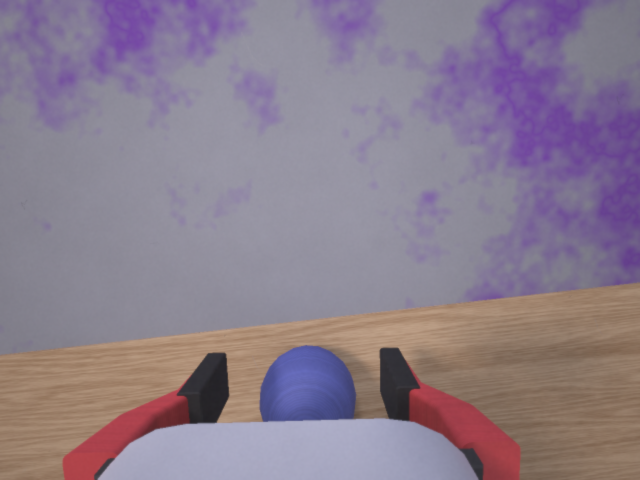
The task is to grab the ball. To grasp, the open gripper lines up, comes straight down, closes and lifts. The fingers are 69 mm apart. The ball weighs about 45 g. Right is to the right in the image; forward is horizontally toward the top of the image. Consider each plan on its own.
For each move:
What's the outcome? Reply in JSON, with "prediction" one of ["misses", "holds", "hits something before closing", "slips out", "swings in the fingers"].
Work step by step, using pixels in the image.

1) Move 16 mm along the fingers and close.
Open fingertips: (237, 357) and (373, 353)
Their height above the table: 35 mm
Way in: clear.
The fingers overlap it by 9 mm from their tips.
They meet a corner or a slope.
That's too steep for friction to hold.
Answer: {"prediction": "slips out"}

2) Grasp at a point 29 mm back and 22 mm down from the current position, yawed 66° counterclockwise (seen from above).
Open fingertips: (283, 455) and (330, 344)
Their height above the table: 29 mm
Way in: clear.
The fingers overlap it by 23 mm from their tips.
Width at the pads: 51 mm
Once gripped, the pads press on it about 10° from head-on.
Weight: about 45 g
Center of mass: (308, 395), 0 mm horizontally from the middle of where it's gripped
The pads can hold that.
Answer: {"prediction": "holds"}

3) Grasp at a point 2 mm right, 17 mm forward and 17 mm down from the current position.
Open fingertips: (241, 325) and (377, 321)
Their height above the table: 34 mm
Way in: clear.
Between the pads: nothing. They close 10 mm to the side of it.
Answer: {"prediction": "misses"}

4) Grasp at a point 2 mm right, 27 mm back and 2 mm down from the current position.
Open fingertips: (236, 426) and (381, 422)
Their height above the table: 49 mm
Way in: clear.
The fingers overlap it by 3 mm from their tips.
They meet a corner or a slope.
That's too steep for friction to hold.
Answer: {"prediction": "slips out"}

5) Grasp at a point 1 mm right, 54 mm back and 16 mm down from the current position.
Open fingertips: (243, 453) and (373, 449)
Their height above the table: 34 mm
Way in: clear.
The fingers overlap it by 12 mm from their tips.
They meet a corner or a slope.
That's too steep for friction to hold.
Answer: {"prediction": "slips out"}
